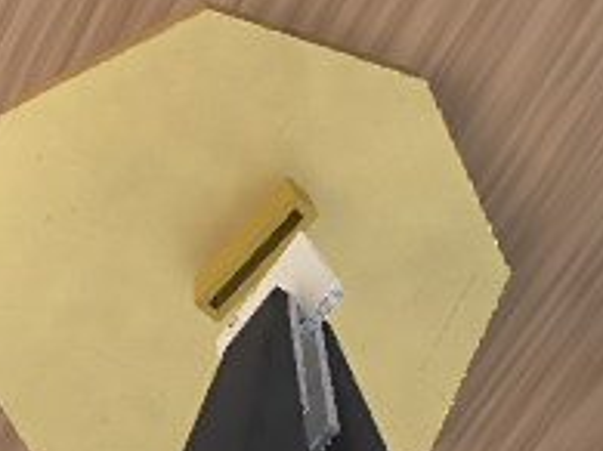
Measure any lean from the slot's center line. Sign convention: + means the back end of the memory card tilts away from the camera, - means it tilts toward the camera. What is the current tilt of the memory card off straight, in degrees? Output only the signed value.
-6
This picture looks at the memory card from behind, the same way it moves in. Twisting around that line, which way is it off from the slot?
Counterclockwise.
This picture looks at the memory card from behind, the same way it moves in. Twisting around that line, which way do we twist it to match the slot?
Clockwise.
